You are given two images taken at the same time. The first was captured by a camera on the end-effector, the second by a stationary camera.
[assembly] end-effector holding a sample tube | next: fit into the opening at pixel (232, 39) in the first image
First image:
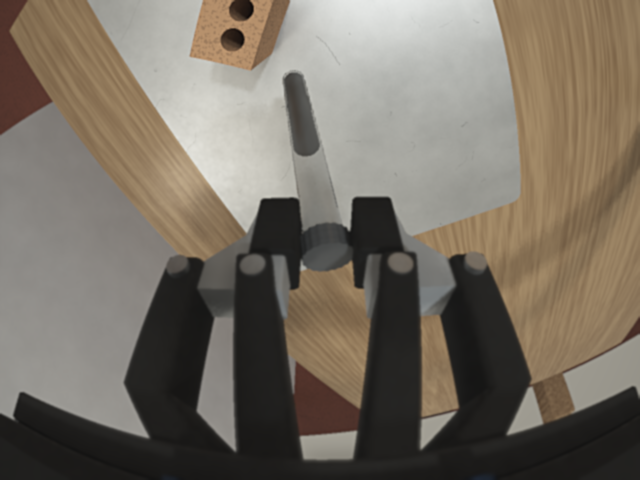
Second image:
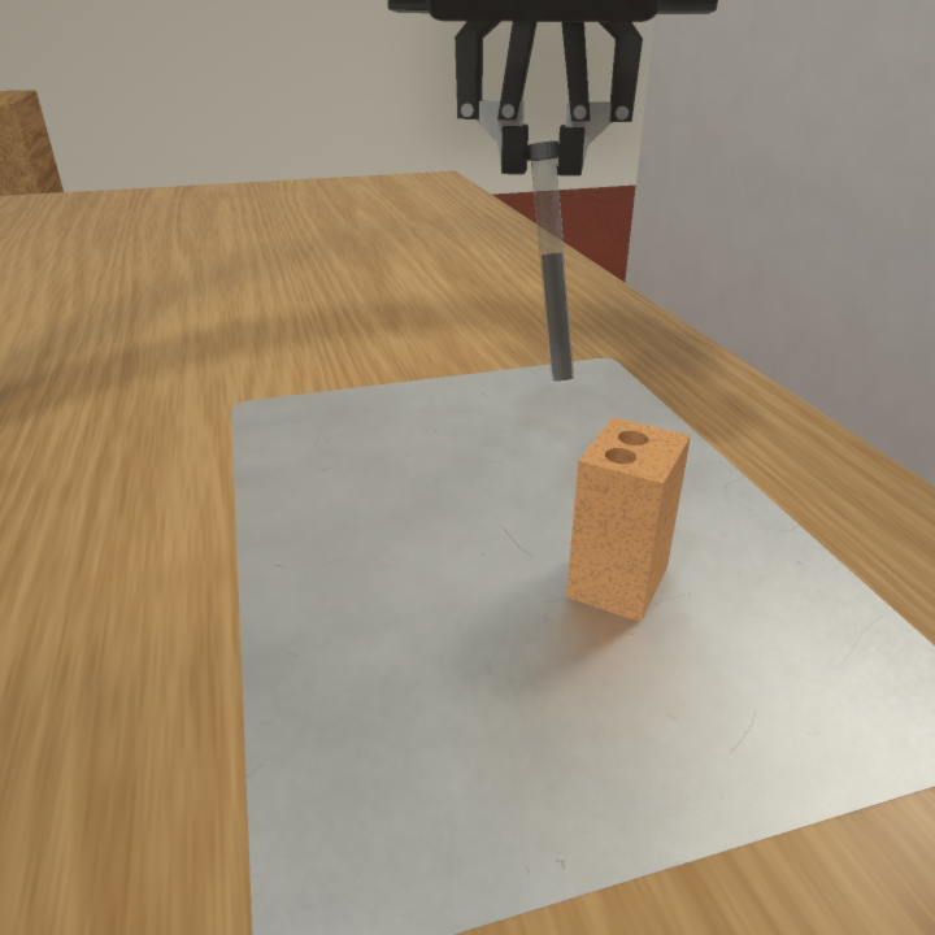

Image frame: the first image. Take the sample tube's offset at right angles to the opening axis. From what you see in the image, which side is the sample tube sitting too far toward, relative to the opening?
The right

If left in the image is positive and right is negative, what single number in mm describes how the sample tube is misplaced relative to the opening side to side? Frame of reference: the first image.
-30.0 mm

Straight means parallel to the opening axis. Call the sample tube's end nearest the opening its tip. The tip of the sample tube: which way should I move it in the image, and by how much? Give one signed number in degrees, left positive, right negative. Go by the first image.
-9°

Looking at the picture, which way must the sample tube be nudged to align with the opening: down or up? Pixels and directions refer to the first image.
Up

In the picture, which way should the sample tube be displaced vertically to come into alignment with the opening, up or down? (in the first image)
Up

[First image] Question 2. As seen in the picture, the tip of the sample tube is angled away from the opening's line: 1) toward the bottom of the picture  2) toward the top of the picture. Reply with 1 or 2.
2

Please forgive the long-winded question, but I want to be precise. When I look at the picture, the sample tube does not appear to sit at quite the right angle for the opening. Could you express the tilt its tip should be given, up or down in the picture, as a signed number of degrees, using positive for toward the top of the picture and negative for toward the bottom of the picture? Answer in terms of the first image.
-13°
